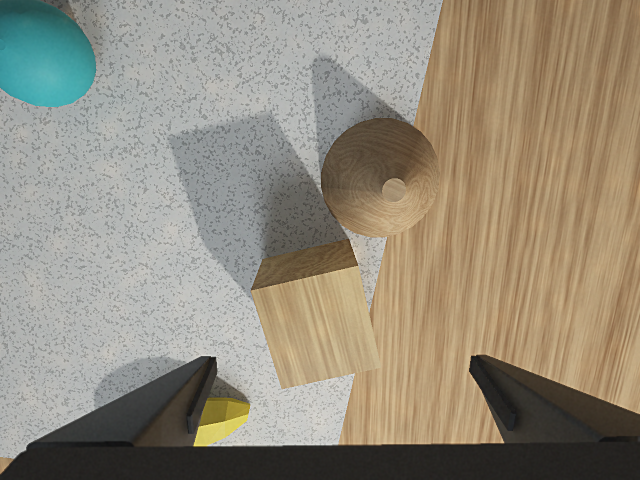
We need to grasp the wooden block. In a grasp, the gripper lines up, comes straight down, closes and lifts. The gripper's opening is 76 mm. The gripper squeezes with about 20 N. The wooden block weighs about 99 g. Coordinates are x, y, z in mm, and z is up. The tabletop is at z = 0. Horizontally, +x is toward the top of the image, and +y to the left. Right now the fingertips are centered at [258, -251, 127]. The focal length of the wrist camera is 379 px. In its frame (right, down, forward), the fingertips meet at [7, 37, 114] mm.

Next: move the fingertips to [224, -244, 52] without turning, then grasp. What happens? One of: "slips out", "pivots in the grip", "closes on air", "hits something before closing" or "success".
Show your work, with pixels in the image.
Open fingertips: [244, 333] and [392, 333]
Their height above the table: 52 mm
Way in: clear.
Between the pads: nothing. They close 3 mm short of it.
Answer: closes on air

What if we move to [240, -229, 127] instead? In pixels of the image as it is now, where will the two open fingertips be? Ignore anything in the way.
[151, 413] and [395, 411]

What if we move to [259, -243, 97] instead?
[216, 314] and [417, 313]
